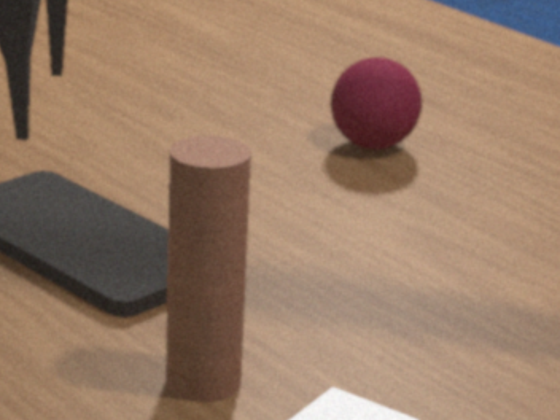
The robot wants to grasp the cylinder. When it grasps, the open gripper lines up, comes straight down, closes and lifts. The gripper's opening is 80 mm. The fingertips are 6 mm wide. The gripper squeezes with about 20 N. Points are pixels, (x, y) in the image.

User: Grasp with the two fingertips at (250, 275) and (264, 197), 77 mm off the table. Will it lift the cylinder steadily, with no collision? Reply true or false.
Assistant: false
